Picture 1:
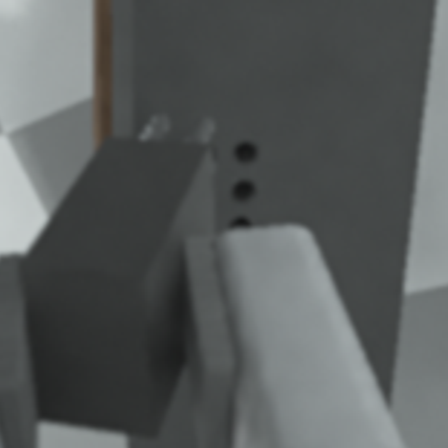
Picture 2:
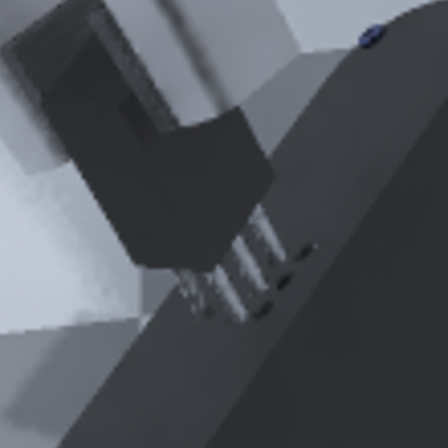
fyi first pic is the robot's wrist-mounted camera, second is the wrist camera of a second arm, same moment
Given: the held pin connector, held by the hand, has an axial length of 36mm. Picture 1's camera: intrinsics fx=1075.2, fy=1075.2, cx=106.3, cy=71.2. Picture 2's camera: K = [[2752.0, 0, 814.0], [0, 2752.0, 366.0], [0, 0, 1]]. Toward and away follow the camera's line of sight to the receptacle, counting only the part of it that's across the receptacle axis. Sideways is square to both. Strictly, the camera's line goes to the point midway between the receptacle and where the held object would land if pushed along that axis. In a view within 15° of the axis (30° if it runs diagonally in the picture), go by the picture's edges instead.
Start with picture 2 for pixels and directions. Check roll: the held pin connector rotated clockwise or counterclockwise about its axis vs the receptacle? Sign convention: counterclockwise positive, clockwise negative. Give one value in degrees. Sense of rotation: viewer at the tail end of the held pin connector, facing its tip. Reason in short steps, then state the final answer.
Across its tip, its midline runs from (220, 320) to (264, 252)
Matched to the receptacle, that would run from (218, 320) to (267, 252)
So it's rolled about 4° counterclockwise
Answer: +4
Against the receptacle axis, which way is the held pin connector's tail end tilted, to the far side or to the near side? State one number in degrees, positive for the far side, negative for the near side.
-17
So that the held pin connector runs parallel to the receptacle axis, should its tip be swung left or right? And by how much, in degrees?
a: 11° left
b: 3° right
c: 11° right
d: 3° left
c
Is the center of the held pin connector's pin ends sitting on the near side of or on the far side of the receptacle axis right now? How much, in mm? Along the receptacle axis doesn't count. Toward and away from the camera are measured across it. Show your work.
Picture 2: tip at (242, 286), receptacle at (270, 283)
Picture 1: tip at (185, 164), receptacle at (222, 192)
Let g be the gap along the axis, d the offset away from picture 2's camera, and s the offset to the right in picture 2
s ≈ -2.7 mm
In picture 2 it looks 2.0 mm out along the axis: 0.93 g + 0.36 d = 2.0
In picture 1 it looks -3.0 mm across the axis (right is positive): 0.64 d - 0.77 s = -3.0
Solving: g = 5.2 mm, d = -7.9 mm
Answer: 7.9 mm to the near side
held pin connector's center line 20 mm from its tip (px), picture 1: (138, 254)
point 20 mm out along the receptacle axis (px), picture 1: (253, 283)
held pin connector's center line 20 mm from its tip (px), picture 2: (175, 165)
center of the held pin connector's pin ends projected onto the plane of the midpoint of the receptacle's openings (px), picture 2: (271, 316)
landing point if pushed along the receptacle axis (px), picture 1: (179, 144)
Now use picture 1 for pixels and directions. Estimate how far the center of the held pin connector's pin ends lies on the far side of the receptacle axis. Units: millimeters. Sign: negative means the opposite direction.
-7.9
